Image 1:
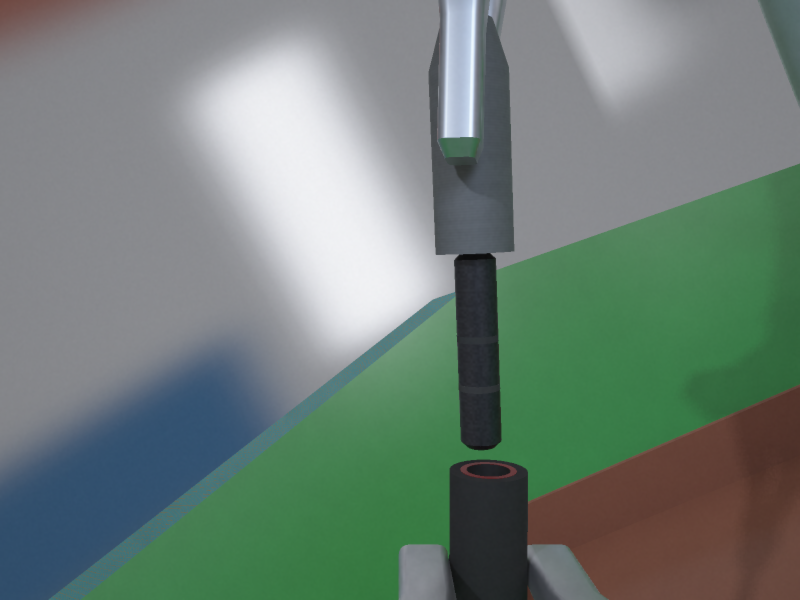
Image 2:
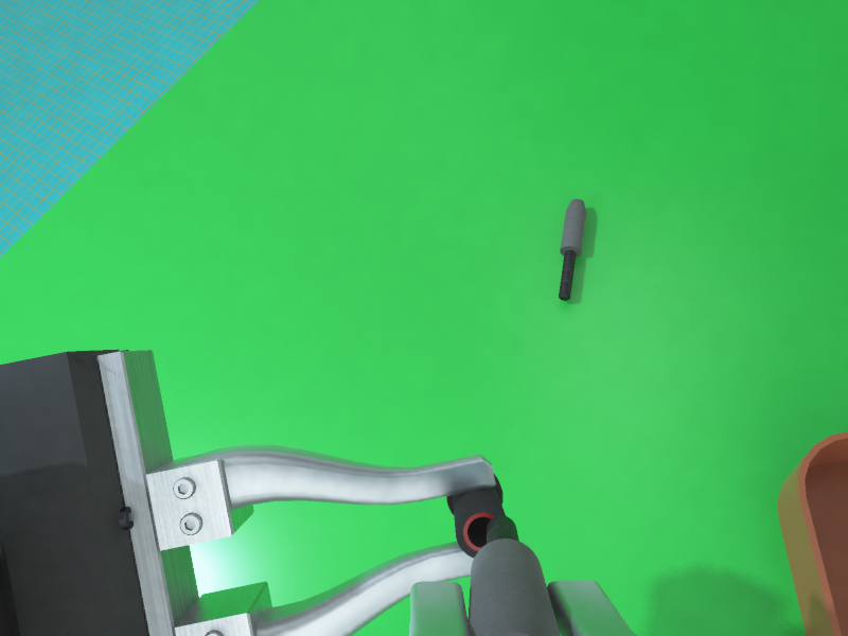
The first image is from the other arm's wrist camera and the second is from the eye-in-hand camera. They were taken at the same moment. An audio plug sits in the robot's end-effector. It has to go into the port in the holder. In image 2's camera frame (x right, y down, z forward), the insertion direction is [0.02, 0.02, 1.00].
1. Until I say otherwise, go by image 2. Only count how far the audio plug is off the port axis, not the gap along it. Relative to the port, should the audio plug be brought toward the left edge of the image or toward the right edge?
It should be brought toward the left edge.
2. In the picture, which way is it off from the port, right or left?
right
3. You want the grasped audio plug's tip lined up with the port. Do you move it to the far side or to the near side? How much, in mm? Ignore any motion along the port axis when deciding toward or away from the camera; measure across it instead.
far side, 0.3 mm
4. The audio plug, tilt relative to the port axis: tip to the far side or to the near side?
far side
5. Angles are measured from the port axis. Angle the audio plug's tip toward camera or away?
toward
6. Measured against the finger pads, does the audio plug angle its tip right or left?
right
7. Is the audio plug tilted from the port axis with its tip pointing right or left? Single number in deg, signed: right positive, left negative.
3
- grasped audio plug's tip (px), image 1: (481, 445)
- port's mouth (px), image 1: (488, 470)
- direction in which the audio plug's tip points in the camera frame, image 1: [0.04, 1.00, 0.09]
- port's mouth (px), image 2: (482, 532)
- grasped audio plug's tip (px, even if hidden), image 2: (501, 529)
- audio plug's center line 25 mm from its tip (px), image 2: (505, 565)
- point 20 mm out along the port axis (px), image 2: (489, 563)
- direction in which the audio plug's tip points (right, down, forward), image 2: [0.08, 0.06, 0.99]
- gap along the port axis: 2.7 mm
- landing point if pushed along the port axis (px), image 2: (500, 526)
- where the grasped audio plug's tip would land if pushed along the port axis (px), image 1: (481, 462)
